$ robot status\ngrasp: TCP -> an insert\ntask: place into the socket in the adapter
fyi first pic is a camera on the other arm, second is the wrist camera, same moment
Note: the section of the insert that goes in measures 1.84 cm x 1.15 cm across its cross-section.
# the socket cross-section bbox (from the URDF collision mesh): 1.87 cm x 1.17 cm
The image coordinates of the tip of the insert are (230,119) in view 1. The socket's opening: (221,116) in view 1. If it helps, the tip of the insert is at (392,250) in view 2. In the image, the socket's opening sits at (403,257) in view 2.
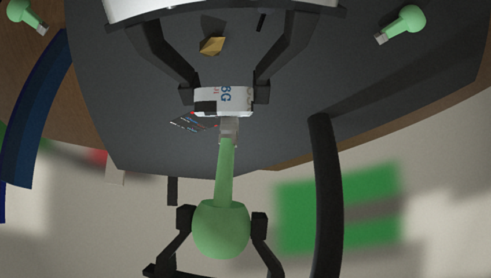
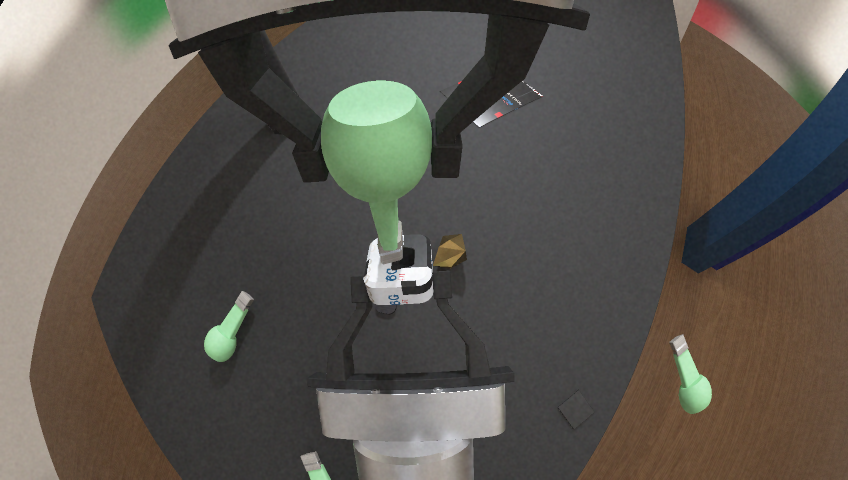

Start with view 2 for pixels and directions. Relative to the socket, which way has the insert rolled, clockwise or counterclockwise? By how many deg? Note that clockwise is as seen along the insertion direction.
0 degrees
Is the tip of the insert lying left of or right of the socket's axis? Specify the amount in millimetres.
left, 5.0 mm
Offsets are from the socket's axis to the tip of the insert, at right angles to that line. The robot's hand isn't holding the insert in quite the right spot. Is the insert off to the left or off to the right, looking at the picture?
It's off to the left.
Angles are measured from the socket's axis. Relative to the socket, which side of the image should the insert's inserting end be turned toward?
Right
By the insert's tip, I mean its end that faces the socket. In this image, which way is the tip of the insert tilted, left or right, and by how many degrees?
Left, 2 degrees
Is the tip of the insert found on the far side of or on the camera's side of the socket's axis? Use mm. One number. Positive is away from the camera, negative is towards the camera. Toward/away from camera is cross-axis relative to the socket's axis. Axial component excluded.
4.7
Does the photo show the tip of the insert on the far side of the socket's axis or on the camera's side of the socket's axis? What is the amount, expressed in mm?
far side, 4.7 mm
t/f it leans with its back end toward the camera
true
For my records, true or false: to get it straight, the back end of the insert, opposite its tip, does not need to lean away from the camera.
False
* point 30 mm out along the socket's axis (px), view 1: (222,160)
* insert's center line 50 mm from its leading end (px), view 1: (223,194)
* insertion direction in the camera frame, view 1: [0.00, -0.99, -0.12]
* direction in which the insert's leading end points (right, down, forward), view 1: [0.08, -0.98, 0.16]
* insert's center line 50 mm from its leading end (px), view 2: (382,185)
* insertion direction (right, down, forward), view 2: [0.07, 0.75, 0.65]
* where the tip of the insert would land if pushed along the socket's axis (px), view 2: (393,253)
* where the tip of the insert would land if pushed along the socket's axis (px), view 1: (230,116)
